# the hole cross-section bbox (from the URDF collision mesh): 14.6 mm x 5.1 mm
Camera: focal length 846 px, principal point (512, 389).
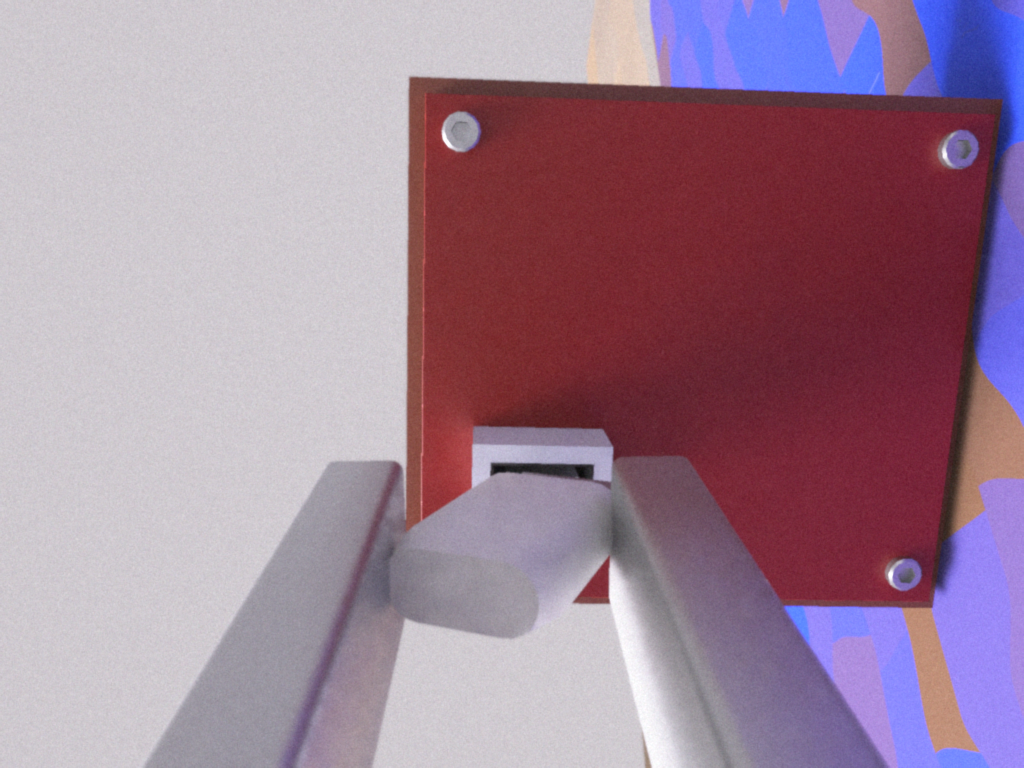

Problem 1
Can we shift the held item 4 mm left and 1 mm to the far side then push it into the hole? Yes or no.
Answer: No. Tilt the held item's tail end 22° right and 8° to the far side, pivoting on its tip. Then make that move, and slide it straight in.
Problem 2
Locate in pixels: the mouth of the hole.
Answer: (541, 482)
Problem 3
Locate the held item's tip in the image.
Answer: (571, 492)
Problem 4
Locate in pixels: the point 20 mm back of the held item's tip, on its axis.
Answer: (519, 538)
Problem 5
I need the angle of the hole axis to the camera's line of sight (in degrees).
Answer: 18
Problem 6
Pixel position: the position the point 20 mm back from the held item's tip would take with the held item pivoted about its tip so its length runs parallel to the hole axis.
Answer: (589, 546)
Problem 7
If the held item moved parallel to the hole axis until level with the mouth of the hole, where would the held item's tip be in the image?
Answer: (564, 472)
